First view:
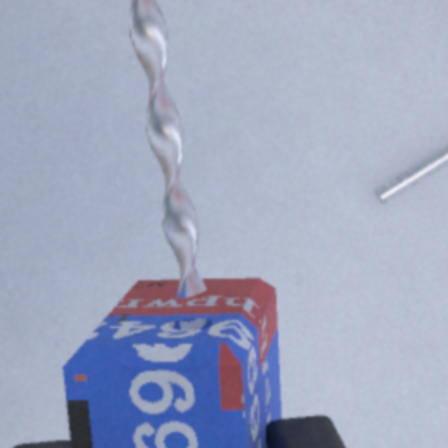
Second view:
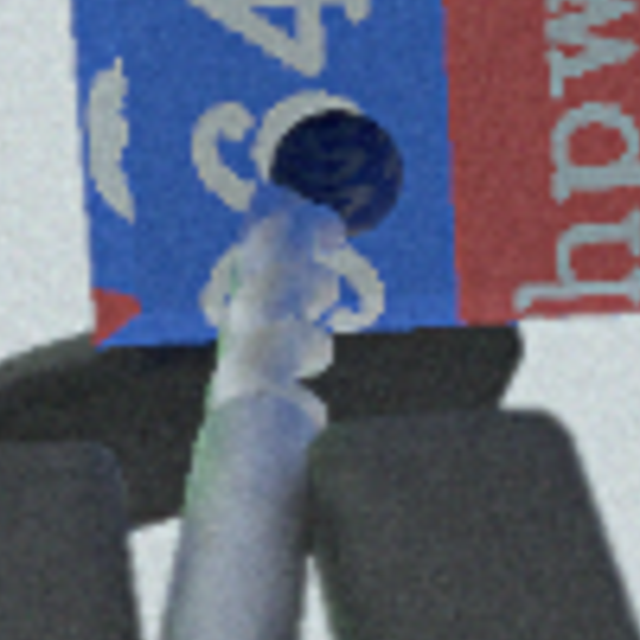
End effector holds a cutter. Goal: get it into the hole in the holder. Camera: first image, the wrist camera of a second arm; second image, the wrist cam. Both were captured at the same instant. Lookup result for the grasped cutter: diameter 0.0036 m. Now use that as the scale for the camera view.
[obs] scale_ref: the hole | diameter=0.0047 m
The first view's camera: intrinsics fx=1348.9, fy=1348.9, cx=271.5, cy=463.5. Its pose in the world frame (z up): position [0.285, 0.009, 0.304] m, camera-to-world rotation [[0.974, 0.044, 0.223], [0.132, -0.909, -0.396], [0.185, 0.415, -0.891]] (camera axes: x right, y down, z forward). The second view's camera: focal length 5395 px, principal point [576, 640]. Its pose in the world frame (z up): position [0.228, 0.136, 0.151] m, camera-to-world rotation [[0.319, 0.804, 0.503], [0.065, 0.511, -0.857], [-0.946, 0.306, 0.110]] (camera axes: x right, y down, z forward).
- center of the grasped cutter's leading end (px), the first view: [191, 293]
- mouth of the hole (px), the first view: [191, 324]
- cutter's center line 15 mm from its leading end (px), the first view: [166, 142]
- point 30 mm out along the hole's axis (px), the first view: [170, 14]
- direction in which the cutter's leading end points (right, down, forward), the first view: [0.13, 0.91, 0.40]
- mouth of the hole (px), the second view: [336, 174]
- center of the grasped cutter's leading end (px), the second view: [295, 220]
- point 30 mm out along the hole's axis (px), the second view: [380, 444]
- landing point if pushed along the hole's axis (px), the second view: [291, 191]
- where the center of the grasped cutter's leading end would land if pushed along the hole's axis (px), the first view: [194, 328]
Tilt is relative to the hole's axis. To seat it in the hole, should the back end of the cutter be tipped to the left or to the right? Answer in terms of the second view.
right
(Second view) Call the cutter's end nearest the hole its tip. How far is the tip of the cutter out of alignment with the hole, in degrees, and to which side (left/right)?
3 degrees, right
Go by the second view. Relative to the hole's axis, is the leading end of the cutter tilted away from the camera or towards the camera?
away
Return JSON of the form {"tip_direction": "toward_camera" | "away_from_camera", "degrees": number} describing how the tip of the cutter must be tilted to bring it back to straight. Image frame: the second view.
{"tip_direction": "toward_camera", "degrees": 5}
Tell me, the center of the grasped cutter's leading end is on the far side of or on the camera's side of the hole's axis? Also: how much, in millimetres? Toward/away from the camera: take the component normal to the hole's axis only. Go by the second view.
0.4 mm to the far side
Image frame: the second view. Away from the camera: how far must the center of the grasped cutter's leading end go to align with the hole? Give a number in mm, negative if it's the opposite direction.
-0.4
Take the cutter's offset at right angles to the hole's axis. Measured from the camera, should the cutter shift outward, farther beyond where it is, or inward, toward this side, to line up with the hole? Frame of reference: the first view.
Outward
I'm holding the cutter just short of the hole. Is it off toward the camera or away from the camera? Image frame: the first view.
It's off toward the camera.
